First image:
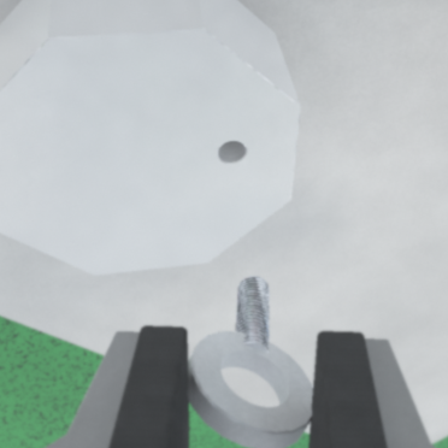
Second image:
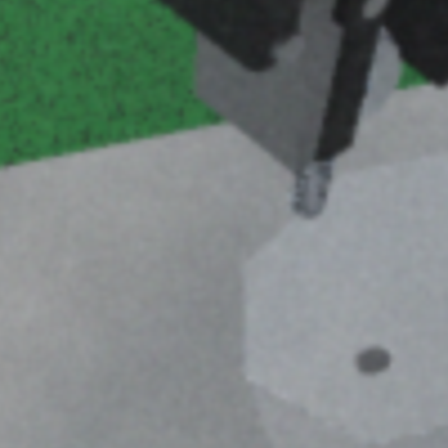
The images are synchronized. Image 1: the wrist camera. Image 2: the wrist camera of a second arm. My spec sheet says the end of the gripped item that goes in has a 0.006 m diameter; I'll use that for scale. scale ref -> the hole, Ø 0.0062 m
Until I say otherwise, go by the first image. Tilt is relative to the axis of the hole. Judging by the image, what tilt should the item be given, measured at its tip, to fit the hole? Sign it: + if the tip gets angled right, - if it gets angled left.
-7.5°

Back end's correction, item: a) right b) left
a

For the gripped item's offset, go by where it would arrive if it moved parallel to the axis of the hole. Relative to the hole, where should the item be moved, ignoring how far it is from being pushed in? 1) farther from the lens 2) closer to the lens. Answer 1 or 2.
2

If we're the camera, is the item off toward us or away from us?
away from us

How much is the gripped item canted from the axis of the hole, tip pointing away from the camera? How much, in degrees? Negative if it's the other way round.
20.7

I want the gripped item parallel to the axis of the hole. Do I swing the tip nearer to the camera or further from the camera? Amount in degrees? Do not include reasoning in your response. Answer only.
20.7° nearer
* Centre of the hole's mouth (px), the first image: (232, 152)
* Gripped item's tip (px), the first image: (253, 288)
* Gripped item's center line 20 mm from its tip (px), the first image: (251, 358)
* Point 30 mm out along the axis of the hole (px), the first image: (256, 260)
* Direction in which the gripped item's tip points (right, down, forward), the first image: [0.01, -0.41, 0.91]
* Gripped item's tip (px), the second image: (305, 205)
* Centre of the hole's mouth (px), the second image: (373, 359)
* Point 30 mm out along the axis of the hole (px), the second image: (334, 228)
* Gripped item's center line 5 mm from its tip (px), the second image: (310, 183)
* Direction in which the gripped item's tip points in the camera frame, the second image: [-0.26, 0.66, 0.70]
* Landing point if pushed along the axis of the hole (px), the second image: (348, 344)
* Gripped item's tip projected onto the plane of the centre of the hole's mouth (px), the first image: (229, 173)

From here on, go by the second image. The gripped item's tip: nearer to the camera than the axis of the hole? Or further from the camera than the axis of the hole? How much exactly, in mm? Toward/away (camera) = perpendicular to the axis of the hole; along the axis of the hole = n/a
5.2 mm further

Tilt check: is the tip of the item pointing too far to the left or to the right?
left

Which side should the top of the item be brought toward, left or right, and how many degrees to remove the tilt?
Left, 20.1°
